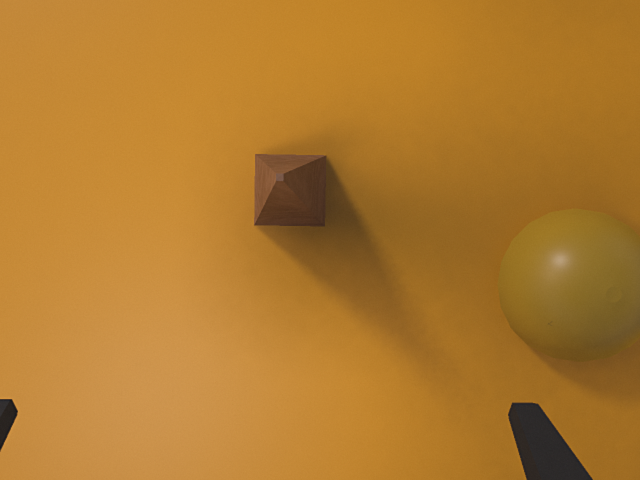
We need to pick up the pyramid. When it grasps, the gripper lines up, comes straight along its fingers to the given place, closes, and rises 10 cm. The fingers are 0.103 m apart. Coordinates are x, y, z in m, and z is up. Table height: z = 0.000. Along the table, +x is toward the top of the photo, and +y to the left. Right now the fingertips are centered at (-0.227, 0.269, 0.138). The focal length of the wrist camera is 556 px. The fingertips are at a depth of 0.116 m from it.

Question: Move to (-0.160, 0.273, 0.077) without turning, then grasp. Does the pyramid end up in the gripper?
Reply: No

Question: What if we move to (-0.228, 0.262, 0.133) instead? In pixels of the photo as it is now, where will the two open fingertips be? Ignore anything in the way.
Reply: (57, 406) and (532, 409)

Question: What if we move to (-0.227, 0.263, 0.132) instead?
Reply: (56, 396) and (527, 399)

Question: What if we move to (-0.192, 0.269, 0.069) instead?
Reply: (125, 230) and (437, 234)

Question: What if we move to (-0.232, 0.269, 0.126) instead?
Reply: (43, 409) and (491, 412)
